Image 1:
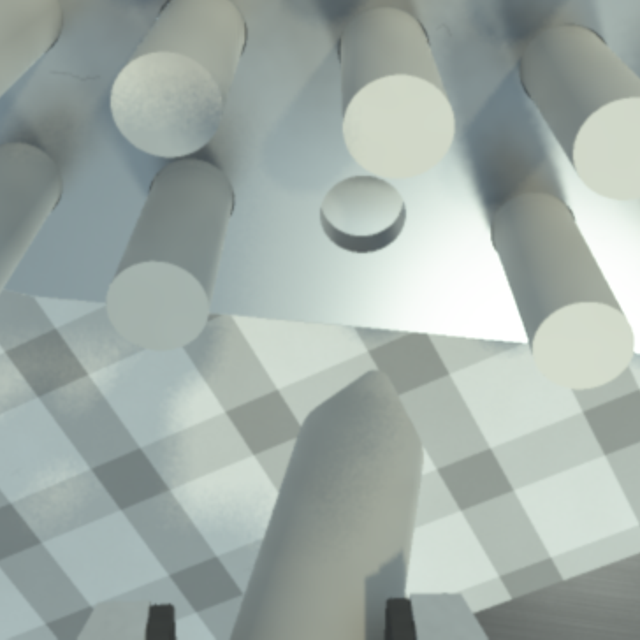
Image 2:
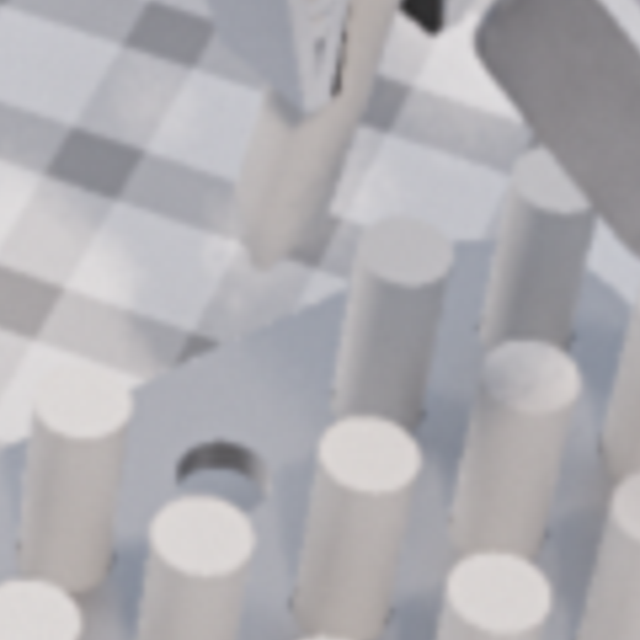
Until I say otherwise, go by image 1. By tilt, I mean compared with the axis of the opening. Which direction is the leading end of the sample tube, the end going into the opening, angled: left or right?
right
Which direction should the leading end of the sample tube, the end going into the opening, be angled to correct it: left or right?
left
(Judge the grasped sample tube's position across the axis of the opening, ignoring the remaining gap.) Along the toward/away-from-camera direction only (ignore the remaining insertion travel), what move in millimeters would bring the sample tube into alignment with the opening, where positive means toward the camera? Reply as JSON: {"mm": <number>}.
{"mm": -0.7}
